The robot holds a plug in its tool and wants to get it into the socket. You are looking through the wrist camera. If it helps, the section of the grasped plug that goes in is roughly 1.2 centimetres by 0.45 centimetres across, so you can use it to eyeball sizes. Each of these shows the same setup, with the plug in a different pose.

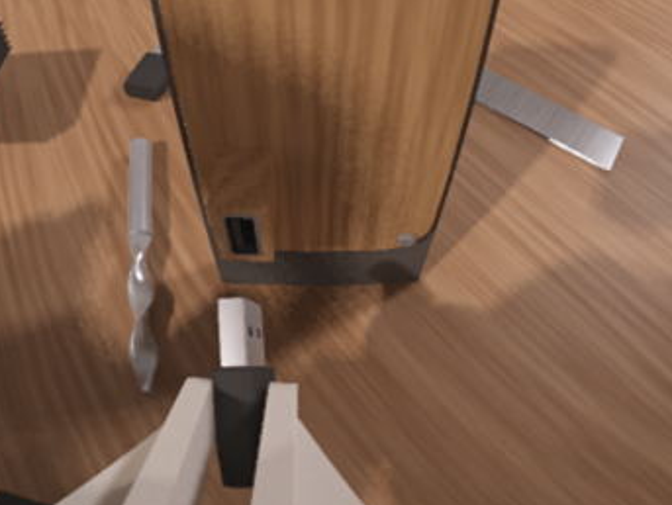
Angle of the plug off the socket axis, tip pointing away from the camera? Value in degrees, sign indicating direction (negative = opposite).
-17
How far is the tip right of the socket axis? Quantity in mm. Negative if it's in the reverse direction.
1
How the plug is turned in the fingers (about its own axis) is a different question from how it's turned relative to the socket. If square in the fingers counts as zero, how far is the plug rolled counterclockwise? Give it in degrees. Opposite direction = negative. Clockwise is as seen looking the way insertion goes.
9
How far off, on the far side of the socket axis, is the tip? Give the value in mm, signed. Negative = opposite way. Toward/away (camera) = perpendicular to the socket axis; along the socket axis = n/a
5
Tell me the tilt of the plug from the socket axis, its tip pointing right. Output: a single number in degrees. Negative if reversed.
-8
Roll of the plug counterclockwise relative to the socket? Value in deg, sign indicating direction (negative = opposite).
10

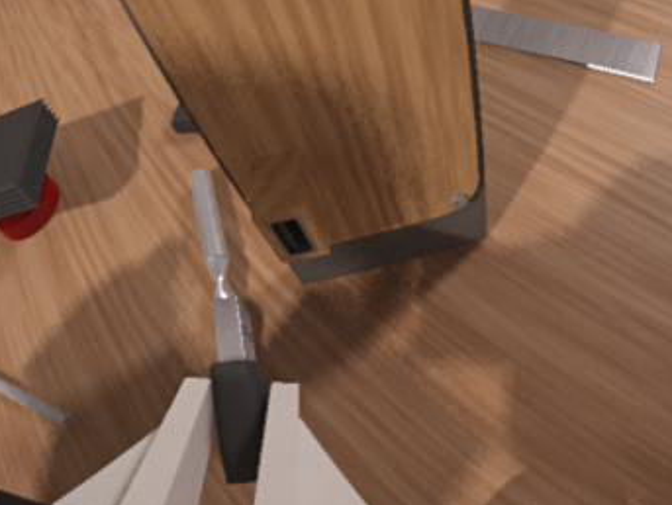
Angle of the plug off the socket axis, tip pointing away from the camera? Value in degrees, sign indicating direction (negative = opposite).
-7
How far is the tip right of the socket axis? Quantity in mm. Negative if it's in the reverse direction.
-12
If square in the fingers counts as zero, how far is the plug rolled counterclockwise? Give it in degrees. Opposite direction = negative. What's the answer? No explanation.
4
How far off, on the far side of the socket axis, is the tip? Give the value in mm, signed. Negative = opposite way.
4
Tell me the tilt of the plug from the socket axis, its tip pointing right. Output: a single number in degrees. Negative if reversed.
-5
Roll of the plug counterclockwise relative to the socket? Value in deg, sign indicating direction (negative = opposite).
-11

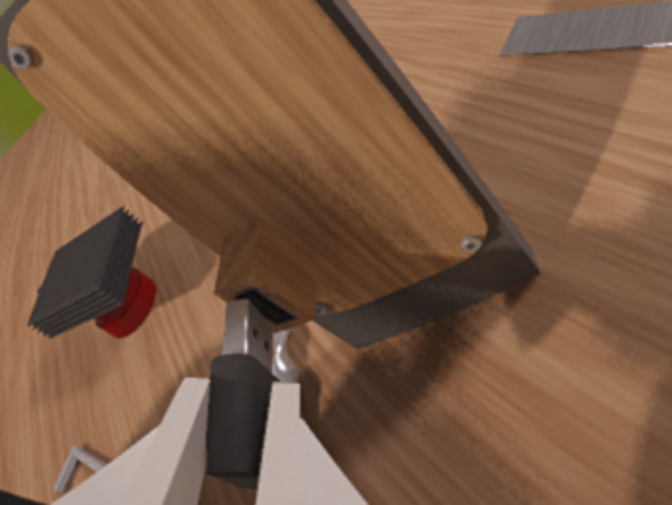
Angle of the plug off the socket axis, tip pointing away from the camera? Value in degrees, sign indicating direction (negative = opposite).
-1
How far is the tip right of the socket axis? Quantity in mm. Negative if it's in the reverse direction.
-3
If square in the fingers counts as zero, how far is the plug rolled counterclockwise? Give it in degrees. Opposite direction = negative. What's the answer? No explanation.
19
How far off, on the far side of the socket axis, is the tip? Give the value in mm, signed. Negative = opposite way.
0
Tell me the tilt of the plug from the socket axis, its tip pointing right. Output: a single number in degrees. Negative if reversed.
-3
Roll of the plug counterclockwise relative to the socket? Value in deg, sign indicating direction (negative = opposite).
-18

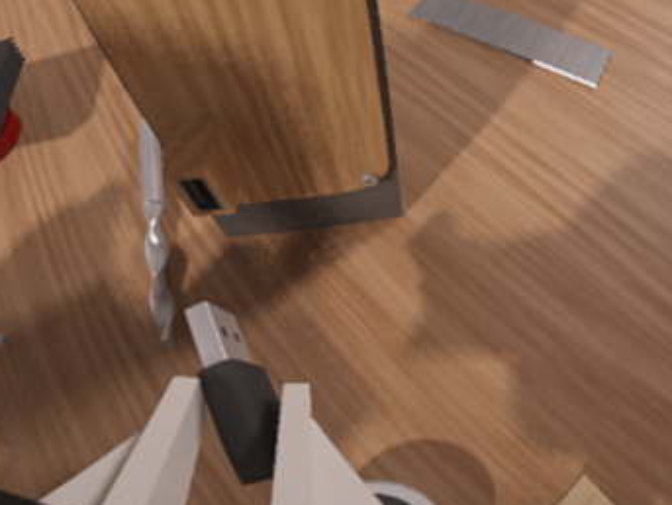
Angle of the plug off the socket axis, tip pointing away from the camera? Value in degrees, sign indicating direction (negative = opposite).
6
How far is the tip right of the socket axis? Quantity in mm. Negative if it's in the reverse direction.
4
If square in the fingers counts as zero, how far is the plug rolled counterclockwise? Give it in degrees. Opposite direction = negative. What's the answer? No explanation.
18
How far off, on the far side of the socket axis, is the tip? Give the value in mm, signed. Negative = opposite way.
-2
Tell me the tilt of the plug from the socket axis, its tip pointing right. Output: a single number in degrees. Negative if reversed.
-20
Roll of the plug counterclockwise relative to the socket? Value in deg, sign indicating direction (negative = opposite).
7

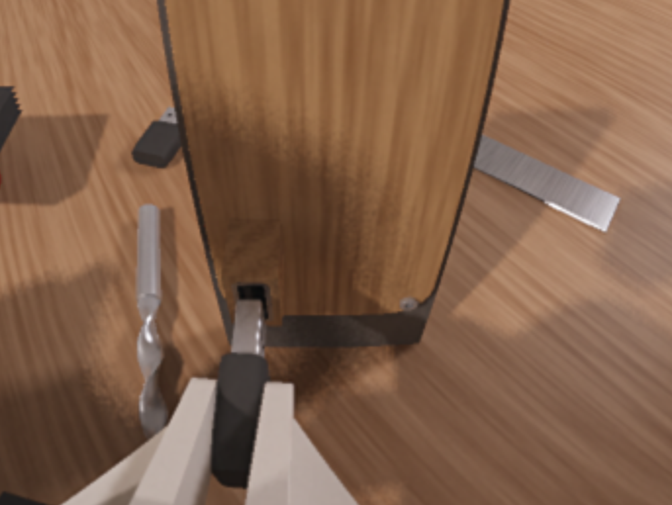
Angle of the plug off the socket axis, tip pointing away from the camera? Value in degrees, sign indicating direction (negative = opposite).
0
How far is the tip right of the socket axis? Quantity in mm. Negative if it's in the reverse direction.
0
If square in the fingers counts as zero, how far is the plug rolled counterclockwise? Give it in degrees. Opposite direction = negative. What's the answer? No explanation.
0
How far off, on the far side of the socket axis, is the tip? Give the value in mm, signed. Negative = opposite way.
0
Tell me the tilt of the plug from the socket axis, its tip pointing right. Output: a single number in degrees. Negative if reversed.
0
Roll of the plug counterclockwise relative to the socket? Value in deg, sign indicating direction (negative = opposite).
0

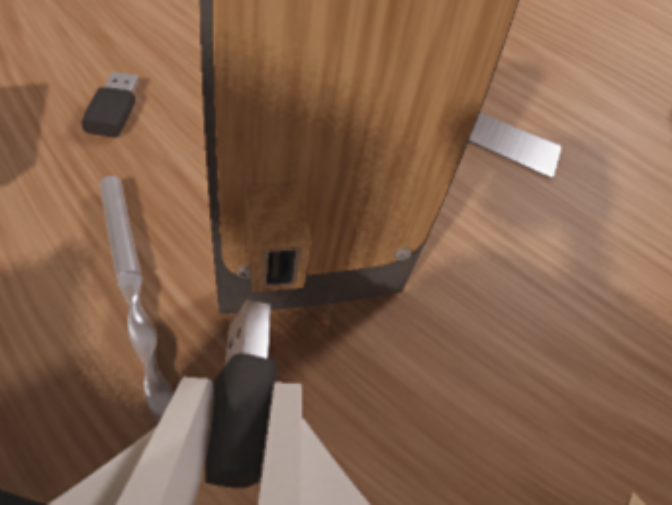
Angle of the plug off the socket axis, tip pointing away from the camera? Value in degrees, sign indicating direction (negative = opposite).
5
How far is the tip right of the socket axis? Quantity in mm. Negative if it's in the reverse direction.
-7
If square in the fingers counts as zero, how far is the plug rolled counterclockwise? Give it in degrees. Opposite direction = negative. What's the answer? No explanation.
-23
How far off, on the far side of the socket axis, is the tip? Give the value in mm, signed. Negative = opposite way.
4
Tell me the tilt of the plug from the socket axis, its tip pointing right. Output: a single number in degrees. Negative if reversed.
11
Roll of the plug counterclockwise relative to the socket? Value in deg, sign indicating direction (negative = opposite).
-18

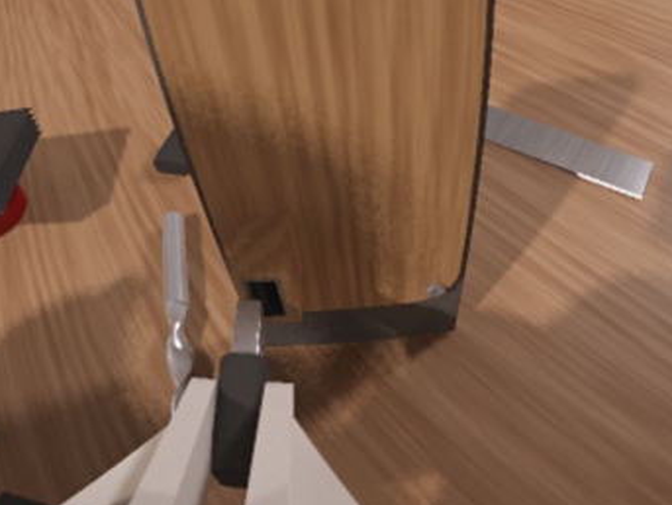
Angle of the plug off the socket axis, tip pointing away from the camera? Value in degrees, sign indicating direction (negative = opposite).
0
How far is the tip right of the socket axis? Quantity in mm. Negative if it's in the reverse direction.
-3
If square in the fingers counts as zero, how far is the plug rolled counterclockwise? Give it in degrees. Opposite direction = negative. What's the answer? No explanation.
0
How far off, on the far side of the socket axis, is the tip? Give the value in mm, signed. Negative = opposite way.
3
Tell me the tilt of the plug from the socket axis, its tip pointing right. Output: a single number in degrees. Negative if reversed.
0
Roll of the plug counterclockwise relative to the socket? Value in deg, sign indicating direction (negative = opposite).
-7

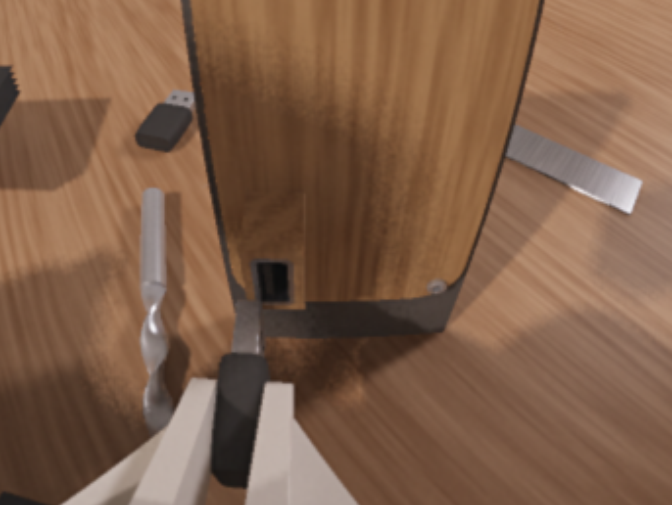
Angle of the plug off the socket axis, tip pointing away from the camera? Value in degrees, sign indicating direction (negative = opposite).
0
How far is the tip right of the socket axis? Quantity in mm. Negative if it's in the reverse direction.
-3
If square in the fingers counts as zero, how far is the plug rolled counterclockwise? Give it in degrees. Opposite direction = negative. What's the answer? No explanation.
0
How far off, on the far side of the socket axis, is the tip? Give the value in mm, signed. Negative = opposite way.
12
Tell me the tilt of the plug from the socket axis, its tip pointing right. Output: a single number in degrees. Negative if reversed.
0
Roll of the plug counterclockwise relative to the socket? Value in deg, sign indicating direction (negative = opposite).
0
